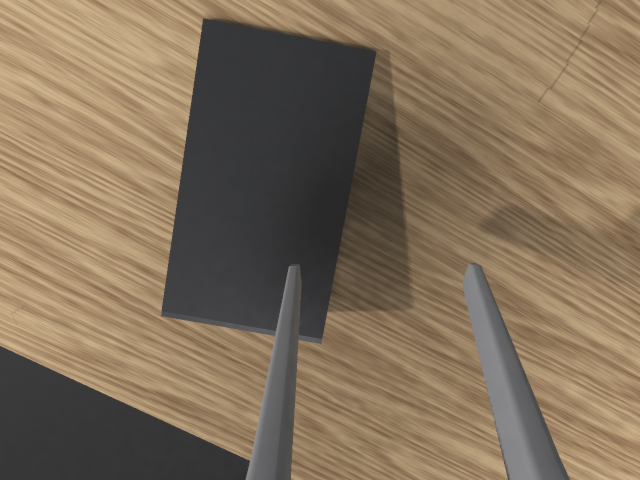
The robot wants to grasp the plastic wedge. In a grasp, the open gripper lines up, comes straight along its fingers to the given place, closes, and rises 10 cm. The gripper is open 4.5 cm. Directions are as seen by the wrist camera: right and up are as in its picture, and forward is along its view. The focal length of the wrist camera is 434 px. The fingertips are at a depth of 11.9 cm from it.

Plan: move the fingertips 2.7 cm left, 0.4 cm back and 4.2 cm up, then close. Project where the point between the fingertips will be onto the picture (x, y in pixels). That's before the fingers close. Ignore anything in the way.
[281, 116]

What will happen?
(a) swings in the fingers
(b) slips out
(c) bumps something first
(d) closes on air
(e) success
d

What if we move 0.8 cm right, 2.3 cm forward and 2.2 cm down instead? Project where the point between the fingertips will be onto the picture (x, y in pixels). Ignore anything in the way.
[395, 336]
